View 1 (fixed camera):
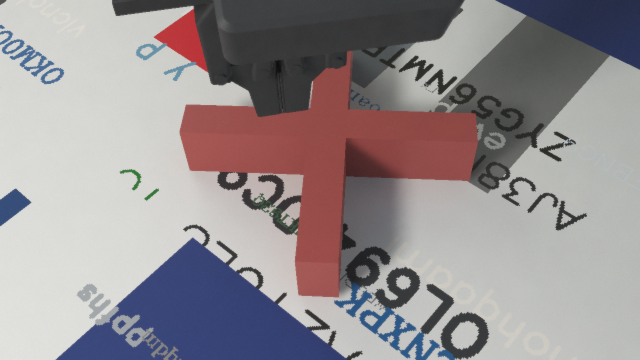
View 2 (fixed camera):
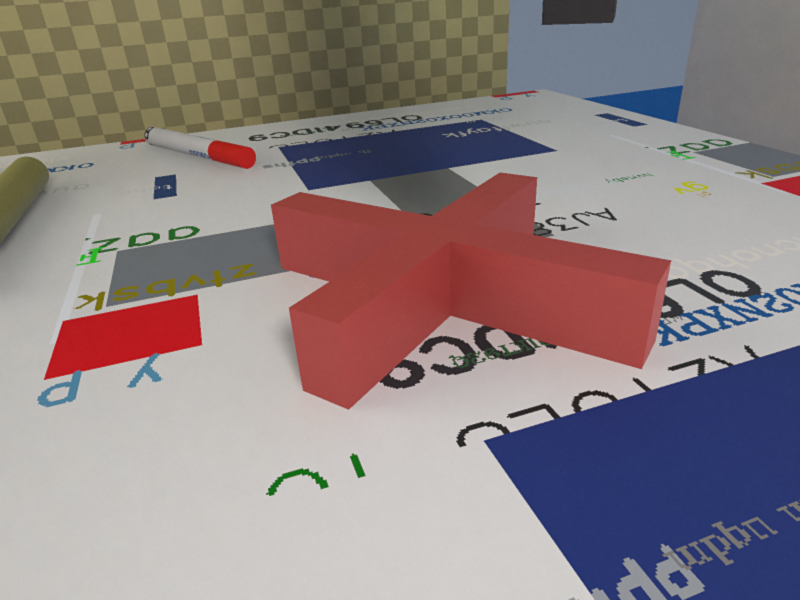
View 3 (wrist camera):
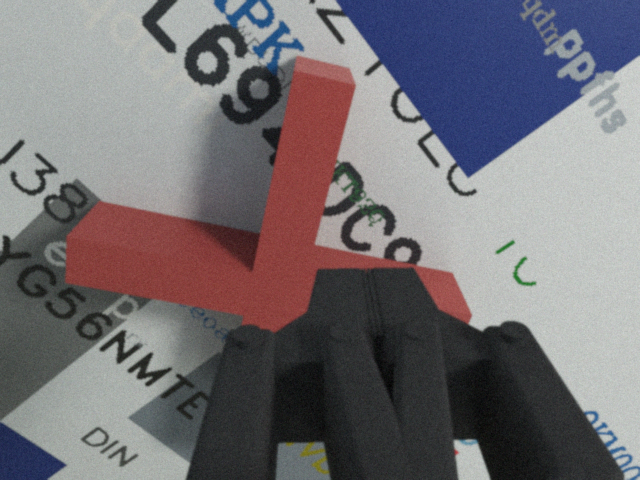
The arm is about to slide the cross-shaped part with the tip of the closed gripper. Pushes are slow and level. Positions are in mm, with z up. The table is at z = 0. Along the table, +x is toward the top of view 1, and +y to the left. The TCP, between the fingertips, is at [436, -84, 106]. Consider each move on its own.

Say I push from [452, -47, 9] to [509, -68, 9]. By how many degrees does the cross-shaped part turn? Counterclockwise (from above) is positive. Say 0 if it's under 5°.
-29

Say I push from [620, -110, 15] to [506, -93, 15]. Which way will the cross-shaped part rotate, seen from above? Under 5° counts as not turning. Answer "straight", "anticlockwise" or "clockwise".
anticlockwise

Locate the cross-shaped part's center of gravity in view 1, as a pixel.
[328, 142]

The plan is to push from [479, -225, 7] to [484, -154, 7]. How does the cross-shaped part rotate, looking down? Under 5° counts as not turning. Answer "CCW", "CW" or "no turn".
no turn

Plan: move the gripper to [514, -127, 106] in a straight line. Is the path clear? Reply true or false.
true

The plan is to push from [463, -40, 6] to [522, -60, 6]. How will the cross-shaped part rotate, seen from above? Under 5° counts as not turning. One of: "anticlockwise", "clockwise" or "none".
clockwise

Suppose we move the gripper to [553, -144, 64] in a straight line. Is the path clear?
Yes

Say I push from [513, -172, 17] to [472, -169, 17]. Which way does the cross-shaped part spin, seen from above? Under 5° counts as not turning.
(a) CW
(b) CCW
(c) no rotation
a

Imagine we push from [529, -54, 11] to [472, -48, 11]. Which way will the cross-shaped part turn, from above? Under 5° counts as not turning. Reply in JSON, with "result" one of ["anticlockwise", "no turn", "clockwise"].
{"result": "anticlockwise"}

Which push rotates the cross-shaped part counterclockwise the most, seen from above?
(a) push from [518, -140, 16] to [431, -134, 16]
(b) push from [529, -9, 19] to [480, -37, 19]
(b)
